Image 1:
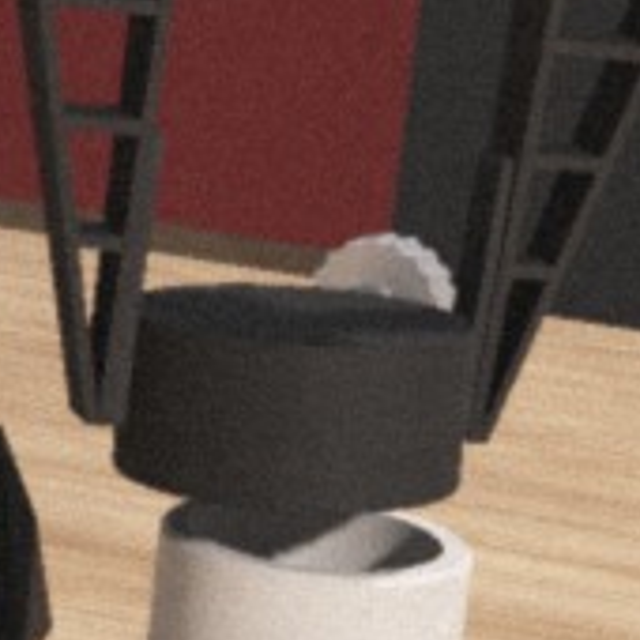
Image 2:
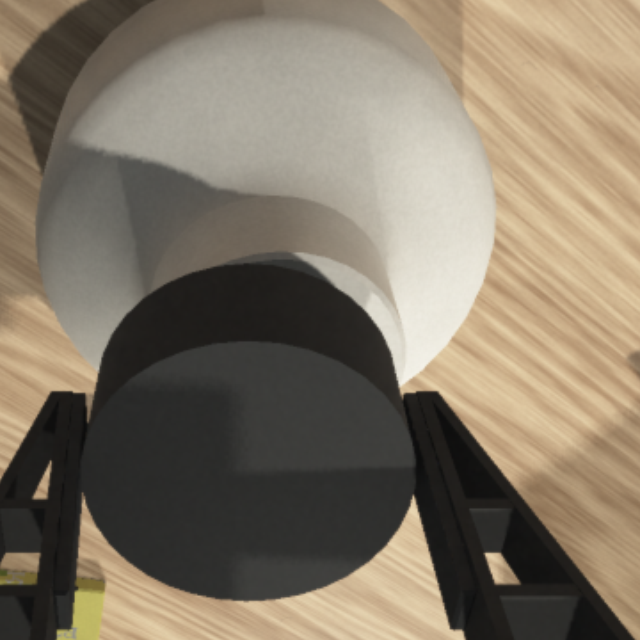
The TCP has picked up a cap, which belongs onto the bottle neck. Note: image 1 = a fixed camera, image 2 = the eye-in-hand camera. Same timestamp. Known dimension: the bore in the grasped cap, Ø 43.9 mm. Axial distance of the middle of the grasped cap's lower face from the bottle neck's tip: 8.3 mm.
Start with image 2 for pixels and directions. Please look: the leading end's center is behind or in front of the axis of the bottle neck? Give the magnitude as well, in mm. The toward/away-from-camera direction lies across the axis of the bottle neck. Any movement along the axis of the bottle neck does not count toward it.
in front, 1.2 mm
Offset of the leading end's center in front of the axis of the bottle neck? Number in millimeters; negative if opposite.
+1.2
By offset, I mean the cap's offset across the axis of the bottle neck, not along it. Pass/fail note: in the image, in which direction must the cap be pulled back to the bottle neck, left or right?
Right
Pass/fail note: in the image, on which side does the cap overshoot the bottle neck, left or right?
Left
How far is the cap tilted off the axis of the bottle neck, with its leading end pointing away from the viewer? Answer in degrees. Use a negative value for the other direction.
+3
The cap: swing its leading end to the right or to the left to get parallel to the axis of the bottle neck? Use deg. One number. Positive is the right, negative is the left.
-2
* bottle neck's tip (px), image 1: [316, 532]
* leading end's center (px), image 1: [285, 472]
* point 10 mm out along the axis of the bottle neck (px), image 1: [325, 462]
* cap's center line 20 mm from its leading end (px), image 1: [295, 326]
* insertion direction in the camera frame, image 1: [-0.10, 0.95, 0.29]
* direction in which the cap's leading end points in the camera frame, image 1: [-0.06, 0.96, 0.26]
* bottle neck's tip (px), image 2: [275, 369]
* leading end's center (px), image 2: [245, 396]
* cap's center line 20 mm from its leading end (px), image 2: [246, 475]
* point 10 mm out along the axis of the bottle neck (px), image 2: [279, 406]
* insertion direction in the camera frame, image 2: [0.03, -0.62, 0.78]
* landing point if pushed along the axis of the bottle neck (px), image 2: [243, 366]
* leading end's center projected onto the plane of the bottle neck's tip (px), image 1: [278, 531]
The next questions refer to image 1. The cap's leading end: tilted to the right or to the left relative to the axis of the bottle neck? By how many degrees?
right, 3°
